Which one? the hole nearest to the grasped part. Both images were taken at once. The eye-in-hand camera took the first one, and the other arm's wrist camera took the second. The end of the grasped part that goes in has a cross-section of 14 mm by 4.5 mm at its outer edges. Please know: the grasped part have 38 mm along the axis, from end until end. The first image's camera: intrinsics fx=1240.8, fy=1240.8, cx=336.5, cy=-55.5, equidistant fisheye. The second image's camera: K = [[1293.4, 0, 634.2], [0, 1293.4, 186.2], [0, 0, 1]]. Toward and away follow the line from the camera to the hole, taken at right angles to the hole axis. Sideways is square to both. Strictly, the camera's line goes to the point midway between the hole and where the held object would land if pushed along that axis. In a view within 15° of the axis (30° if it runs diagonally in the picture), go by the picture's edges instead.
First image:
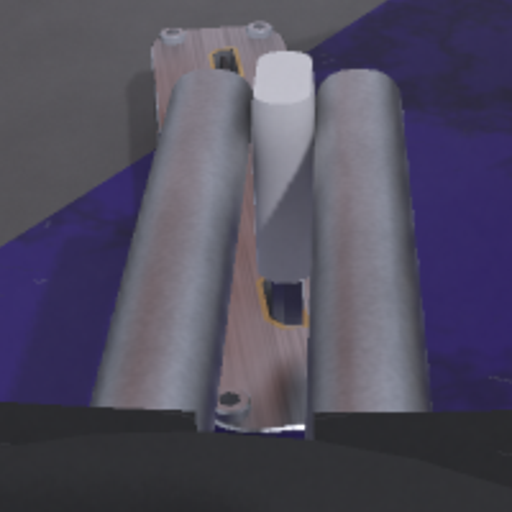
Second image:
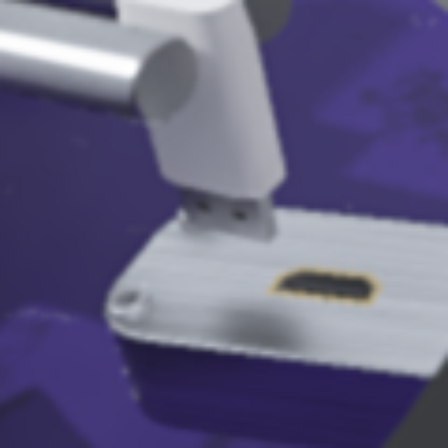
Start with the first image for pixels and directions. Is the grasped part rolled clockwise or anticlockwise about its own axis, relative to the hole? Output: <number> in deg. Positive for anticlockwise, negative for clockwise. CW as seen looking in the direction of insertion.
-10
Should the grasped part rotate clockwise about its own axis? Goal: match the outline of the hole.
no
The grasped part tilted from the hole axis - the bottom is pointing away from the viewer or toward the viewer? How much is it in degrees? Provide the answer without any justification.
0°
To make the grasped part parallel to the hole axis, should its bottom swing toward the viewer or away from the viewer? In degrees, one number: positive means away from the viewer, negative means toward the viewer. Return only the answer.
0
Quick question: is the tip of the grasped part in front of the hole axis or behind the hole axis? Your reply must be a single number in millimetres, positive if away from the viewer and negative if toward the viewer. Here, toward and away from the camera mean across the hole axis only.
-12.4
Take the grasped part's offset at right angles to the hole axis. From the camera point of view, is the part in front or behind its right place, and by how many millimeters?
In front, 12.4 mm
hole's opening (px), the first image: (281, 298)
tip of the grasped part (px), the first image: (289, 299)
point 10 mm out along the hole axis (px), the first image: (279, 248)
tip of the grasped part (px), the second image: (237, 226)
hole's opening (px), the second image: (327, 284)
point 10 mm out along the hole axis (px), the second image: (315, 230)
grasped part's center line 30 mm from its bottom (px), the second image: (190, 43)
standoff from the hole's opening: 8.9 mm
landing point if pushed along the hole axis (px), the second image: (249, 274)
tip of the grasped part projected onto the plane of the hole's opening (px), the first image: (290, 345)
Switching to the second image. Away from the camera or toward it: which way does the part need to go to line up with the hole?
toward
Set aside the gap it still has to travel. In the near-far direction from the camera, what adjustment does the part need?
Move it nearer the camera.
